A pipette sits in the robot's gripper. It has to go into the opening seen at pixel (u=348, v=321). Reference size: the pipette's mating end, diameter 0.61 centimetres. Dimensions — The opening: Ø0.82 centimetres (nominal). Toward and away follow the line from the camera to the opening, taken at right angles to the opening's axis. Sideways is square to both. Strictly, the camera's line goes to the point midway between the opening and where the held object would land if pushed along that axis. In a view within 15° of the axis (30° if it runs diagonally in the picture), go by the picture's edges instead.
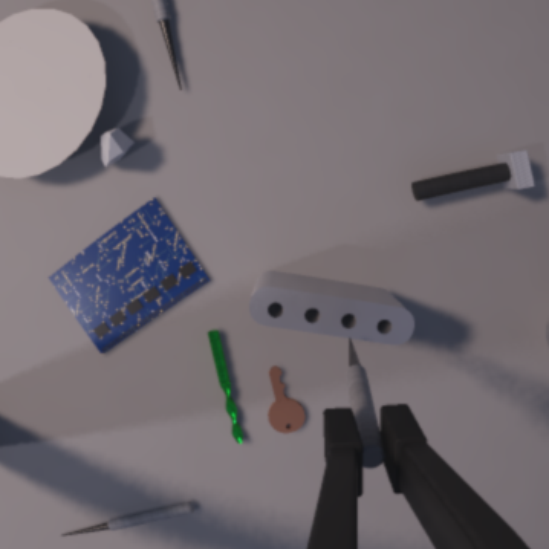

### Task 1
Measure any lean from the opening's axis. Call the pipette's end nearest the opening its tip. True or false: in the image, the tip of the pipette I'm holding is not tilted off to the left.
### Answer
True

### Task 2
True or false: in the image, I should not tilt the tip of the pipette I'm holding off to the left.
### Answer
False

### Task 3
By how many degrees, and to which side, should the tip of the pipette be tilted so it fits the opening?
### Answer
4.2° to the left

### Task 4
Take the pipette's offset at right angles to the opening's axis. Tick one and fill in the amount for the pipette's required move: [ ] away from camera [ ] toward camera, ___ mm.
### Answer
Toward camera, 6.3 mm

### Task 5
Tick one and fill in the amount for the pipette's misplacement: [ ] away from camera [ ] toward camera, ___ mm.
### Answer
Away from camera, 6.3 mm

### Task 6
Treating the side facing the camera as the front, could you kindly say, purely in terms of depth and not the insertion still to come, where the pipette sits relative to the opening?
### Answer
Behind it

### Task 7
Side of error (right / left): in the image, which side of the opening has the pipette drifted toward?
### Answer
Left

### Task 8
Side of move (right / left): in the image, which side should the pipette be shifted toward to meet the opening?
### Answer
Right
